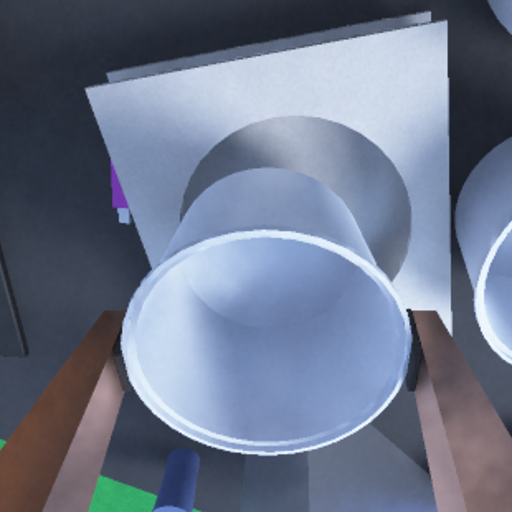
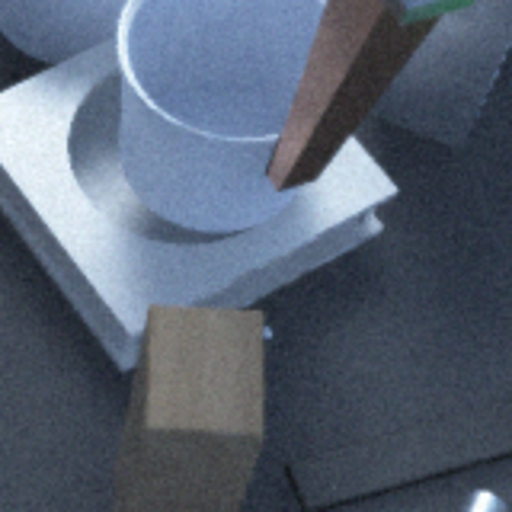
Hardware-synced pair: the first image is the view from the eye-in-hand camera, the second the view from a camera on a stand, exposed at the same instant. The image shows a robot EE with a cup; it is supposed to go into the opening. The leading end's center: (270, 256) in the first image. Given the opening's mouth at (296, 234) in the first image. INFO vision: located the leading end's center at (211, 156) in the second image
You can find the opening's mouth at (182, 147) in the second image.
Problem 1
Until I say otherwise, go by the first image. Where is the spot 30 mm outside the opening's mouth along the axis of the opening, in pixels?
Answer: (296, 291)

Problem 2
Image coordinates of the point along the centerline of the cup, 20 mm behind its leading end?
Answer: (269, 295)

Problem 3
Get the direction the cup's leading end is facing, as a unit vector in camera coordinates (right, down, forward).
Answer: [-0.04, -0.59, 0.80]

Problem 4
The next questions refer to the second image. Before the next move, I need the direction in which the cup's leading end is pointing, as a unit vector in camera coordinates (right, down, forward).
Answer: [-0.01, 0.43, 0.90]

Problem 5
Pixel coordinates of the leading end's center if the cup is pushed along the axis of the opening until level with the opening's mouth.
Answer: (210, 162)

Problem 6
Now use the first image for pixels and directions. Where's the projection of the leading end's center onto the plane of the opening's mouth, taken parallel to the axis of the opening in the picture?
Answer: (270, 252)

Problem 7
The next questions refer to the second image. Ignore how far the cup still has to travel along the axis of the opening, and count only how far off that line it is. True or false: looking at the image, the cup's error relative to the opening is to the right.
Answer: True

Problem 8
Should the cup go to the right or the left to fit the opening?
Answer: It should go to the left.

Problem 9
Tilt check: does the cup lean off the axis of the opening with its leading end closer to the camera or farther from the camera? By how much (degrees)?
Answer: 2.3 degrees closer

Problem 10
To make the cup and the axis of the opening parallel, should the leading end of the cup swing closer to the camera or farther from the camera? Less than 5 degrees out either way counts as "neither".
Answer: neither

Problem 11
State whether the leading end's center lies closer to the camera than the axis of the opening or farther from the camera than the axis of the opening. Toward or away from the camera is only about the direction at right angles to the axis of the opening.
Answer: Closer

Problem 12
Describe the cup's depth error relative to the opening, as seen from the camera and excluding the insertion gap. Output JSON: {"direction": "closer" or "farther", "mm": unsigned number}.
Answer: {"direction": "closer", "mm": 3}
